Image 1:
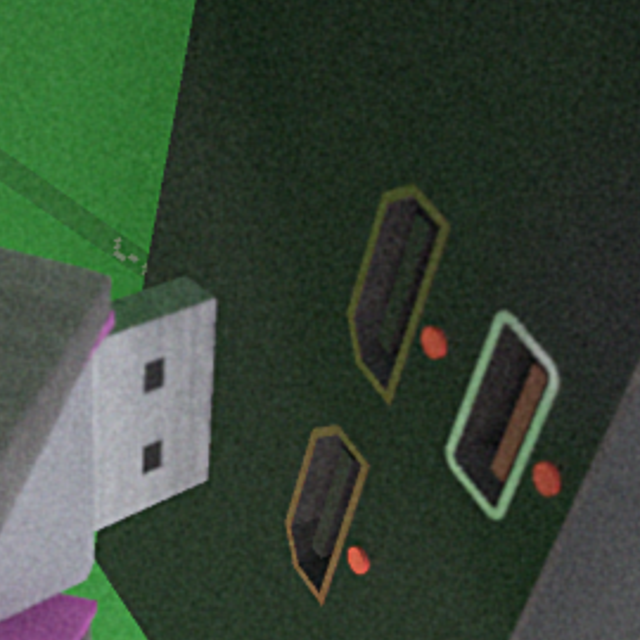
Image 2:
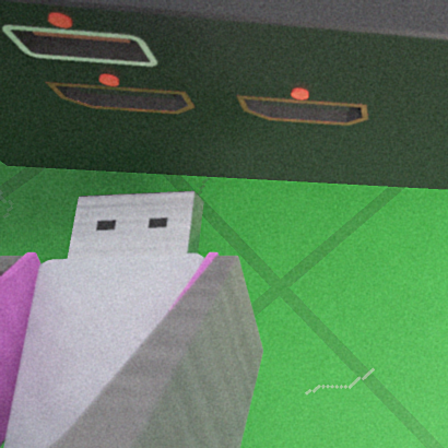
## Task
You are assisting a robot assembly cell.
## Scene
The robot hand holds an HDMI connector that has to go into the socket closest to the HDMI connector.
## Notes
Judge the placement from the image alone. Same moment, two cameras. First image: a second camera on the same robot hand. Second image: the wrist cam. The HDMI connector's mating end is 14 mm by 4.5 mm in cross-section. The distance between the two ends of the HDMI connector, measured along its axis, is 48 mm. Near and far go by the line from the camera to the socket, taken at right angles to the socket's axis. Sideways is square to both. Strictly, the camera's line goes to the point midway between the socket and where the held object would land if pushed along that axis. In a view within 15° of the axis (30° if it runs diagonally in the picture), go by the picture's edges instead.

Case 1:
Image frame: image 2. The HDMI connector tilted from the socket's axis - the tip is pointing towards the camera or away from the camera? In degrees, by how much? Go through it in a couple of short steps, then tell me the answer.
If it were straight, the HDMI connector would be seen about 73° from end-on
It's seen about 65° from end-on
Its rear end leans 73 - 65 = 8° towards the camera, so its tip points away from the camera
=> 8 degrees away

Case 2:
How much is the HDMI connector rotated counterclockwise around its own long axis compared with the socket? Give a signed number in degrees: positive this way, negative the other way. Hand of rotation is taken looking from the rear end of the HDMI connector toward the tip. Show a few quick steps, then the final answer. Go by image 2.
Across its tip, its midline runs from (89, 203) to (202, 198)
Matched to the socket, that would run from (85, 199) to (205, 202)
So it's rolled about 9° counterclockwise
=> 9

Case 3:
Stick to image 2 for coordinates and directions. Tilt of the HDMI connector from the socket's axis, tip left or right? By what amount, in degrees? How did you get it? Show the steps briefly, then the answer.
Tip at (146, 200)
20 mm back along its center line: (123, 356)
If it were straight, that would be at (128, 360)
The difference has a component of 6.0 px left
At about 9.72 px/mm, that's 6.0 / 9.72 = 0.6 mm
Its rear end leans asin(0.6 / 20) = 2° that way, so its tip points right
=> 2 degrees right

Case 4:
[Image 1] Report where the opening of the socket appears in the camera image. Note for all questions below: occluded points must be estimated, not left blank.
(391, 287)

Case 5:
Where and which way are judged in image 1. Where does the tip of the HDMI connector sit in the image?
(191, 372)

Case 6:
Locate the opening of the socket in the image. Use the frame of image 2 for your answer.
(126, 99)

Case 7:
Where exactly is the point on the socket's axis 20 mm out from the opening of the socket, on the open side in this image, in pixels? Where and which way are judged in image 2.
(108, 250)

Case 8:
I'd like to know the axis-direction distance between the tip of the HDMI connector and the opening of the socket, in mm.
13.5

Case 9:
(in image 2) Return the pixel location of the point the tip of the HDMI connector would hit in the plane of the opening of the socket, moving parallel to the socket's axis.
(157, 101)

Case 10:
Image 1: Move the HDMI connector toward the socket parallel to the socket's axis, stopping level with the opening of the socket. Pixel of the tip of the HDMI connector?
(379, 328)
